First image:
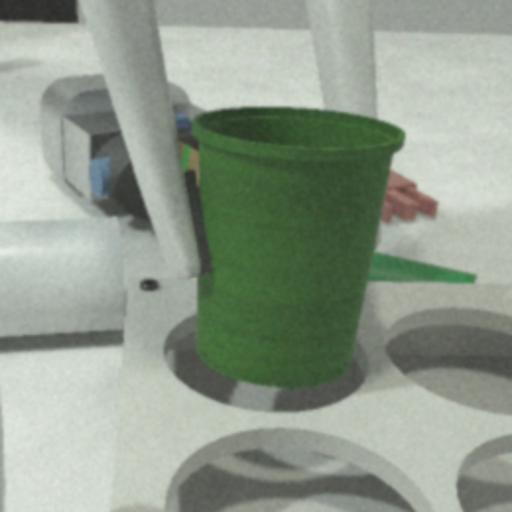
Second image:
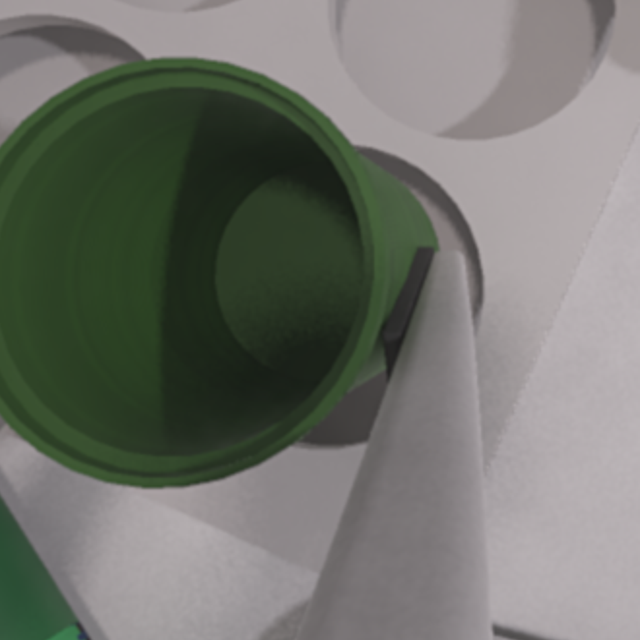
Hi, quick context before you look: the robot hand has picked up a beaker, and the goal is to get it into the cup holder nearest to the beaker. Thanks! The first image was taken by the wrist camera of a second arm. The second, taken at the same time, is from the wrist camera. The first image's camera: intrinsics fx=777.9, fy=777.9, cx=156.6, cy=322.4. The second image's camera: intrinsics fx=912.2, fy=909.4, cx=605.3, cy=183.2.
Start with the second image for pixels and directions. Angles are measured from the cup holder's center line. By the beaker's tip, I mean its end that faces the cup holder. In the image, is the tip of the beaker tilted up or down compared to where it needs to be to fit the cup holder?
up
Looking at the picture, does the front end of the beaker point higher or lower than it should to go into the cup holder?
higher
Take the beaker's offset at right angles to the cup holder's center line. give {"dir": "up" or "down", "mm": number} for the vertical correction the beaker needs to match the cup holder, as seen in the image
{"dir": "down", "mm": 3.0}
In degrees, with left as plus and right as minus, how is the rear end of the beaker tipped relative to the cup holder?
+2°
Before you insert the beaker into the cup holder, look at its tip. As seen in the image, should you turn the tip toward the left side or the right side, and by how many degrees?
The left side, 2 degrees
